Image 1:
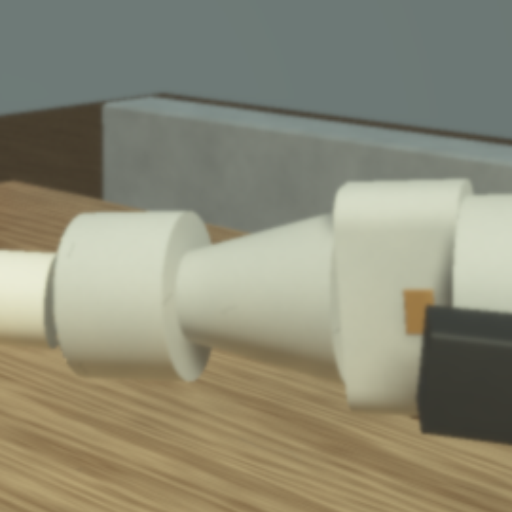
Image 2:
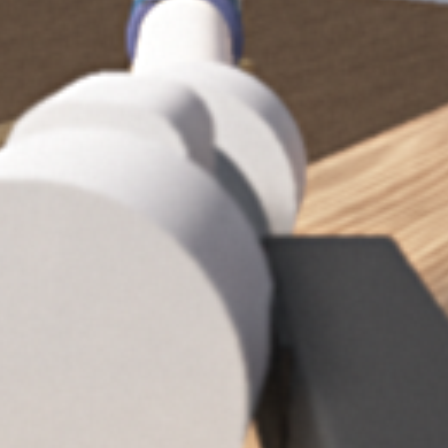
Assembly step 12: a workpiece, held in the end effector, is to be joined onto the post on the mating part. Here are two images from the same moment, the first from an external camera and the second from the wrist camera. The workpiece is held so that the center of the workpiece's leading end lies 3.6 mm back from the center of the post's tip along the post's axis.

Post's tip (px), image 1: (56, 301)
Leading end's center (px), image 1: (85, 295)
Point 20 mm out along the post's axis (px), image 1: (204, 311)
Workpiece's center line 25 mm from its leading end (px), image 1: (266, 296)
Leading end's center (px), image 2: (196, 169)
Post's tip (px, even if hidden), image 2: (180, 165)
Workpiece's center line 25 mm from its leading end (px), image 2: (154, 225)
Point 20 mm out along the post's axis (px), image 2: (177, 228)
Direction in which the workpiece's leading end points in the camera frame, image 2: [0.22, -0.14, 0.96]
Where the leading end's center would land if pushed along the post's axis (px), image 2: (196, 159)
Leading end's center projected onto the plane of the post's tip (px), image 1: (59, 293)

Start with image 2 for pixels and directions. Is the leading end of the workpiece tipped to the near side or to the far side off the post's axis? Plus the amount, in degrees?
5.6° to the far side

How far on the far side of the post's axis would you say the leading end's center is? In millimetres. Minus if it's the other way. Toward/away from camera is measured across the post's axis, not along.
-0.7

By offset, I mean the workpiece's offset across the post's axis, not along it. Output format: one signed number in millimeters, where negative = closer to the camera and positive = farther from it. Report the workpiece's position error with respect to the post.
-0.7

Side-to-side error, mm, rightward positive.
1.6 mm

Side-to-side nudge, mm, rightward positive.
-1.6 mm

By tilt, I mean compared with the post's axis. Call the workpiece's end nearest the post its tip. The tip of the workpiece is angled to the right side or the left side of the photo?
It is angled to the right side.

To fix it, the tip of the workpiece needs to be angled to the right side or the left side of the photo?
It needs to be angled to the left side.

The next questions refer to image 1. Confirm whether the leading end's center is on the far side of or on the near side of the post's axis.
Far side
